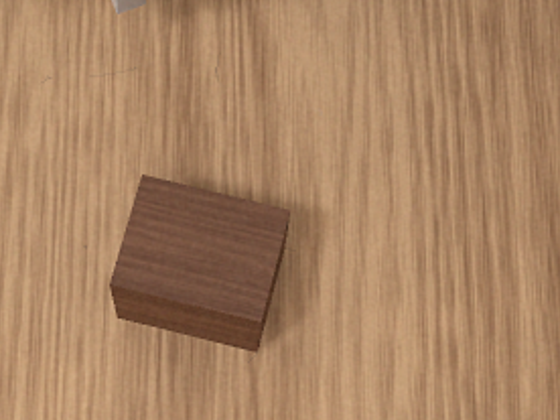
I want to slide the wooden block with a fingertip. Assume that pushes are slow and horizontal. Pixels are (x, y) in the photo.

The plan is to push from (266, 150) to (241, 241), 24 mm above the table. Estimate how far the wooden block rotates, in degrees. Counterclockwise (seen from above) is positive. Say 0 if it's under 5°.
-23
